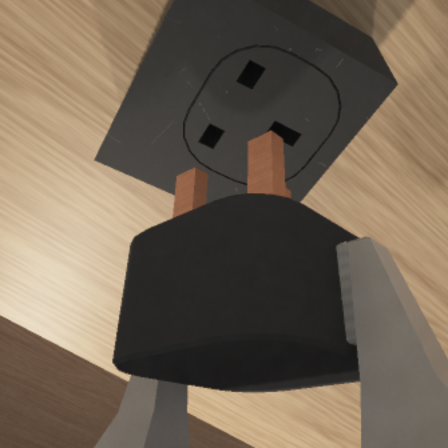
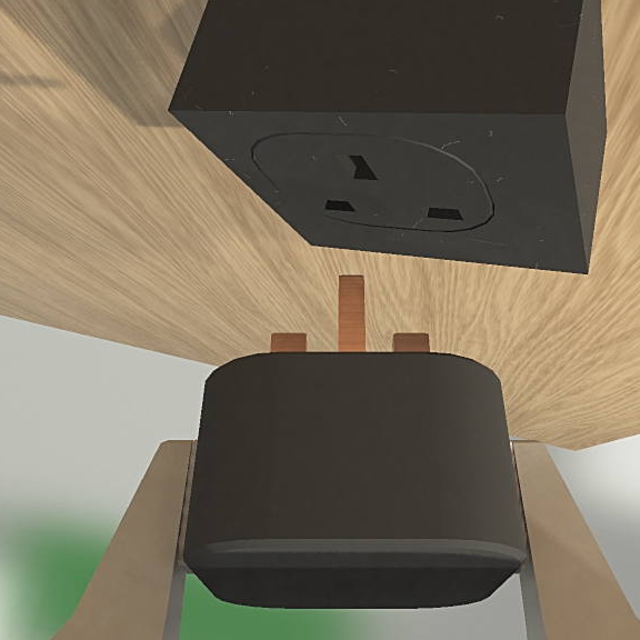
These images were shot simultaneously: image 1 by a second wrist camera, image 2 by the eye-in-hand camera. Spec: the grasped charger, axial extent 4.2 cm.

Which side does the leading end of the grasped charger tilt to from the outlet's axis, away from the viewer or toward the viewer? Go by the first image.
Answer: Toward

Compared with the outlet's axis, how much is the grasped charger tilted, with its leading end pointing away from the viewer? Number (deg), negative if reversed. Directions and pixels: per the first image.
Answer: -22

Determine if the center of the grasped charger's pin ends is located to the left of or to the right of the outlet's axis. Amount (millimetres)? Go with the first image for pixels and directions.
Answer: Left, 1.7 mm

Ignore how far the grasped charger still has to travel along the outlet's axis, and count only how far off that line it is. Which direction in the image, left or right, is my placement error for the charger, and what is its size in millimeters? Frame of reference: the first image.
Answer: Left, 1.7 mm

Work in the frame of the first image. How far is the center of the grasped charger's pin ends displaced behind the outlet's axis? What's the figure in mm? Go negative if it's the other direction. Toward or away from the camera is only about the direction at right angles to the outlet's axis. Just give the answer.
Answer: 0.4

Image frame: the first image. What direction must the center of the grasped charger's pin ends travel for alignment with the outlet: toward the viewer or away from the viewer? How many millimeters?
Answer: Toward, 0.4 mm

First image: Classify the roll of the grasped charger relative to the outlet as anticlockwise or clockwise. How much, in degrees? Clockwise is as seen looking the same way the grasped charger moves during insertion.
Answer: Clockwise, 20 deg

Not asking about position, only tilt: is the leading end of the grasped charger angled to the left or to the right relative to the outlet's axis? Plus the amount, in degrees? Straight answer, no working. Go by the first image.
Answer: 0 deg
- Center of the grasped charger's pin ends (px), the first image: (254,173)
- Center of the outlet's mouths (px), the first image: (260,122)
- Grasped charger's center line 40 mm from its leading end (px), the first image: (255,357)
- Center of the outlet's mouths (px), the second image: (371,187)
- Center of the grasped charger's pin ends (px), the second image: (350,310)
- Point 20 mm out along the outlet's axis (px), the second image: (345,291)
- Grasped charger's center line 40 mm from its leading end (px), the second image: (352,564)
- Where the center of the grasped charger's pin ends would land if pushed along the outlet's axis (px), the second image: (379,190)
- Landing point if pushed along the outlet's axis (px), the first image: (254,123)
